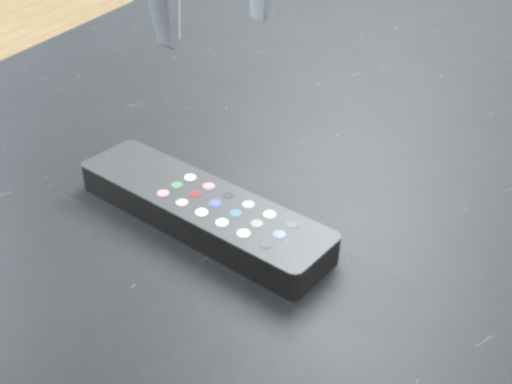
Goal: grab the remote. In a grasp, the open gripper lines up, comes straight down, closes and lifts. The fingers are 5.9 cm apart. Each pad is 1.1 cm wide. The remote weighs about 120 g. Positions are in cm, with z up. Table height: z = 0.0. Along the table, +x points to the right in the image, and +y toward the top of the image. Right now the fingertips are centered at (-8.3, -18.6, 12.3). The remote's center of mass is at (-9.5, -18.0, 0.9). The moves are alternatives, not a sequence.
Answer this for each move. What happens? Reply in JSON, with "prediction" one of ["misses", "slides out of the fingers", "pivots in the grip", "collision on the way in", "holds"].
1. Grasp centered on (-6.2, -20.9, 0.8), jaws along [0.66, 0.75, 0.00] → {"prediction": "holds"}
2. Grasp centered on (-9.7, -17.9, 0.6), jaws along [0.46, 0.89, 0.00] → {"prediction": "holds"}
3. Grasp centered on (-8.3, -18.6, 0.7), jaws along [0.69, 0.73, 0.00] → {"prediction": "holds"}
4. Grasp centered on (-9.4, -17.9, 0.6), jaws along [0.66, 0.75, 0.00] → {"prediction": "holds"}
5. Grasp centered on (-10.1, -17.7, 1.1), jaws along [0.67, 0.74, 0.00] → {"prediction": "holds"}
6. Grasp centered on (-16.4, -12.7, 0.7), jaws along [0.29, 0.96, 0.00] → {"prediction": "slides out of the fingers"}
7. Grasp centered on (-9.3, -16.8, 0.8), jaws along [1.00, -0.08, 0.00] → {"prediction": "collision on the way in"}
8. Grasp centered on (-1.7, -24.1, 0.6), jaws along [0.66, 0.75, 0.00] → {"prediction": "misses"}
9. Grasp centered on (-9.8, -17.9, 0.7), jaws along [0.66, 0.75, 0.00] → {"prediction": "holds"}
